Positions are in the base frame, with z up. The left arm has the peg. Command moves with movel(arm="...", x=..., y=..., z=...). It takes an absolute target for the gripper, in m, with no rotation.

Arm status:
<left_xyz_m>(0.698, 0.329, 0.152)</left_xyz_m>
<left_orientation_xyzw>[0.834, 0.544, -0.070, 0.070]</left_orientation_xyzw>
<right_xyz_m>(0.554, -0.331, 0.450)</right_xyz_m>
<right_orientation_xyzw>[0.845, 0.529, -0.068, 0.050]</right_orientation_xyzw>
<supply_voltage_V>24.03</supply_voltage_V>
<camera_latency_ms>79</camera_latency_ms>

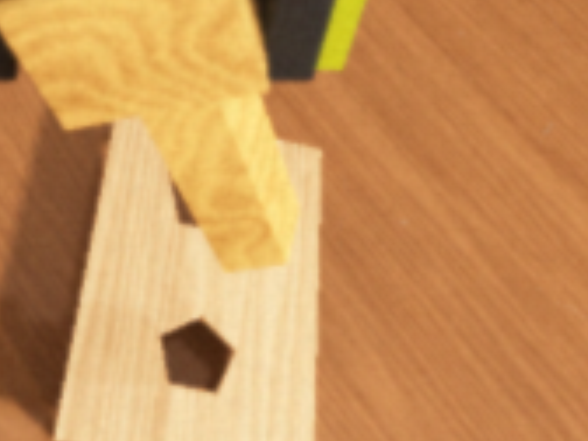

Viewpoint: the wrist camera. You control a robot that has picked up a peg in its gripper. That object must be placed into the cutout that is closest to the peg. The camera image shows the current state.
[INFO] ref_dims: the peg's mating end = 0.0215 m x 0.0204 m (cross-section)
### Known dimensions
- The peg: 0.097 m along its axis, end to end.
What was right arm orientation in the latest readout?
[0.845, 0.529, -0.068, 0.050]

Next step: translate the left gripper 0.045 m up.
movel(arm="left", x=0.698, y=0.329, z=0.197)
